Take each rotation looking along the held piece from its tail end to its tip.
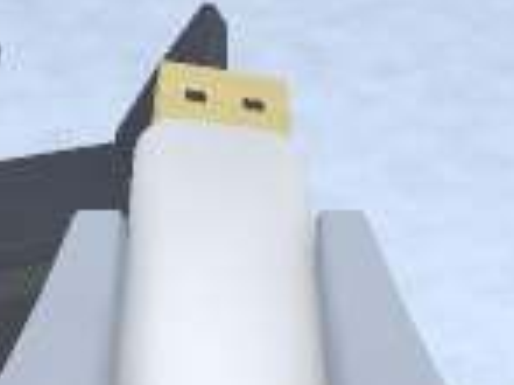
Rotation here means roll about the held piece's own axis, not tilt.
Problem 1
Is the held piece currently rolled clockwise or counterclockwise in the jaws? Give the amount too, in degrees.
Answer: Clockwise, 10°
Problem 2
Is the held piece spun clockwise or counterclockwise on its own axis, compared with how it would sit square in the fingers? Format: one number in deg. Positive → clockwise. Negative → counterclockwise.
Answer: 10
